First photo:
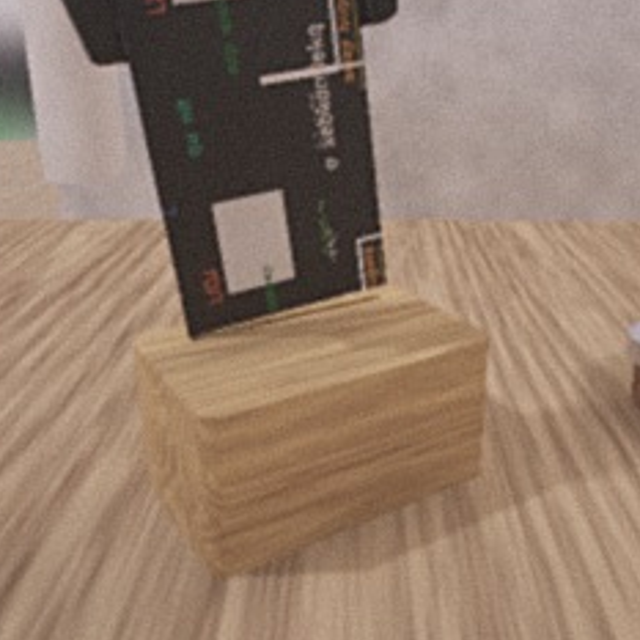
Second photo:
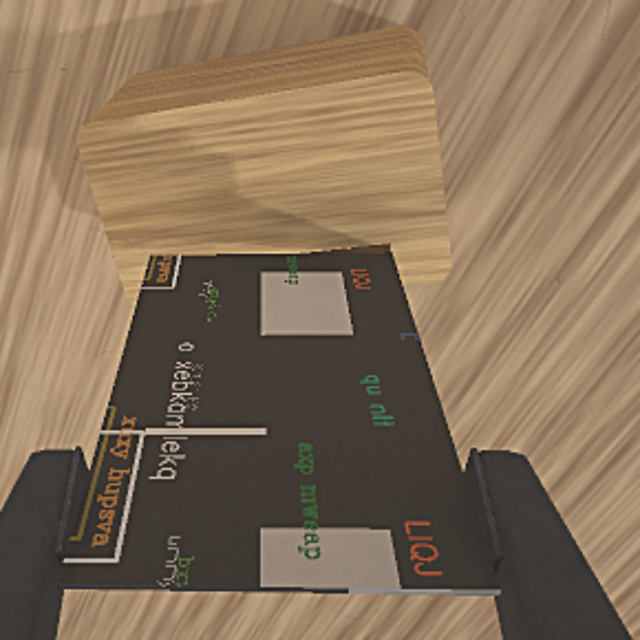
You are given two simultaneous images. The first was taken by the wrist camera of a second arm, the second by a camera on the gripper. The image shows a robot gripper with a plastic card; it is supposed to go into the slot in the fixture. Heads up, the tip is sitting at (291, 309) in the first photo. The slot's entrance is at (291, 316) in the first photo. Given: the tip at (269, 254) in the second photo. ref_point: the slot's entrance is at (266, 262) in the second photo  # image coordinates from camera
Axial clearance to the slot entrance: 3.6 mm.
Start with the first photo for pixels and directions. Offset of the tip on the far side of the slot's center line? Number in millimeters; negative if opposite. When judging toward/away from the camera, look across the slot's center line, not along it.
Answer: -4.3
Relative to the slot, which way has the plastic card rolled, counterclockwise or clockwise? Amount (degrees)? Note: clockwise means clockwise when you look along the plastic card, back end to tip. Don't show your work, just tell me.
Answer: Clockwise, 10°
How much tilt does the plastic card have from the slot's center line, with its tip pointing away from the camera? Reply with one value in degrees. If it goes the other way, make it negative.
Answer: 3
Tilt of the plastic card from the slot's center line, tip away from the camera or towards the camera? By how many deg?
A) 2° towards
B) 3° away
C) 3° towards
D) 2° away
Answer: B
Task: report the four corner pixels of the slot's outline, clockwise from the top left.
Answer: (188, 337), (376, 294), (381, 297), (193, 341)
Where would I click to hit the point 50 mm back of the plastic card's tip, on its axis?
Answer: (261, 116)
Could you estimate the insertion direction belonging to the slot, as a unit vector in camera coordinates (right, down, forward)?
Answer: [0.00, 0.95, 0.32]
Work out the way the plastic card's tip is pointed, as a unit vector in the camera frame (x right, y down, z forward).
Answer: [0.11, 0.92, 0.38]
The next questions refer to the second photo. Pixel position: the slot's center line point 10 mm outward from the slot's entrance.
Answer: (261, 285)
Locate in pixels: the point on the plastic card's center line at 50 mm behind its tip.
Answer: (272, 399)
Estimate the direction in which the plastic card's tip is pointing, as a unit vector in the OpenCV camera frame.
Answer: [0.05, -0.44, 0.90]
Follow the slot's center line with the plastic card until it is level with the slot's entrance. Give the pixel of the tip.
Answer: (271, 247)
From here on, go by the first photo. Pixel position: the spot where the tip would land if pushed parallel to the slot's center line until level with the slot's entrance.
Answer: (292, 322)
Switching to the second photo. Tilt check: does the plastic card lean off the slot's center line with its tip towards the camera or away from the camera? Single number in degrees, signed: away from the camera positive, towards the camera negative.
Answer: 3
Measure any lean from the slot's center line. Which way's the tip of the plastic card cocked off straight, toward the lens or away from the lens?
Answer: Away
